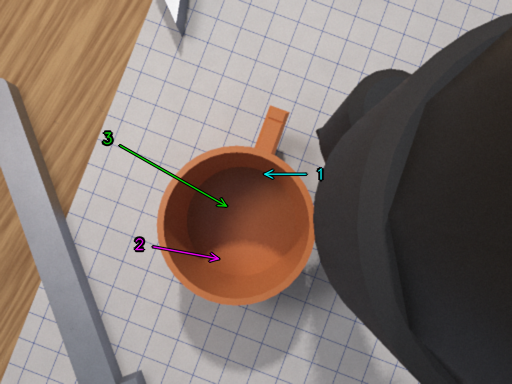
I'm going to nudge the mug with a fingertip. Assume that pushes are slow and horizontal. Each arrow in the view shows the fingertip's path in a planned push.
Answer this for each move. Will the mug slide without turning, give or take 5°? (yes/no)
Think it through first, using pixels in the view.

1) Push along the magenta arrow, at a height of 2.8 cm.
Center of mass: (242, 213)
Path: (153, 246) to (218, 258)
Looking along the push, its line passes 3.1 cm right of the center of mass.
Pushing on the right turns it counterclockwise.
Answer: no
